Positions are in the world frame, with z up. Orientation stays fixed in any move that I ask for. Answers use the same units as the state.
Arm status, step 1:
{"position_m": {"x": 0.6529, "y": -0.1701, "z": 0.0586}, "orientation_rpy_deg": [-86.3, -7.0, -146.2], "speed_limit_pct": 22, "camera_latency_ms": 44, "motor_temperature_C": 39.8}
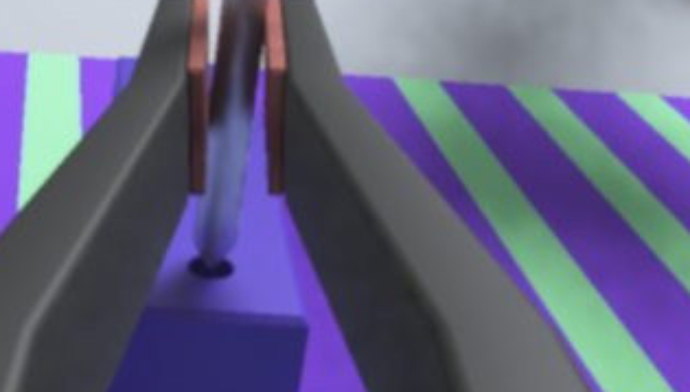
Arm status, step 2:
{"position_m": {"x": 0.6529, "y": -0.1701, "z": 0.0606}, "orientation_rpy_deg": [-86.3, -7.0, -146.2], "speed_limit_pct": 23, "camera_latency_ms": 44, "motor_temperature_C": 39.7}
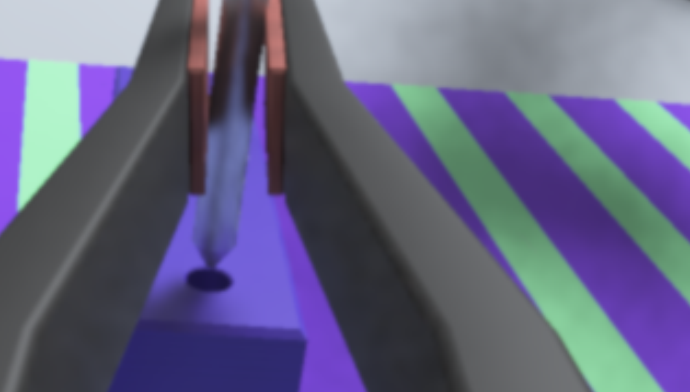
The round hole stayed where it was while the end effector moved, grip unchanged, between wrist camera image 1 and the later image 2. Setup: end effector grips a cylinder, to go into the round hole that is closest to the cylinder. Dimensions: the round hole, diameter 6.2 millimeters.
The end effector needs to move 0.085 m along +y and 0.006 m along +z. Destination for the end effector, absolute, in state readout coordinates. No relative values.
{"x": 0.6529, "y": -0.0851, "z": 0.0666}
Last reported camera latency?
44 ms
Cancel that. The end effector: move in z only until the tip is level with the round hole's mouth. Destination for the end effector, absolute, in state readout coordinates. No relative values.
{"x": 0.6529, "y": -0.1701, "z": 0.0585}
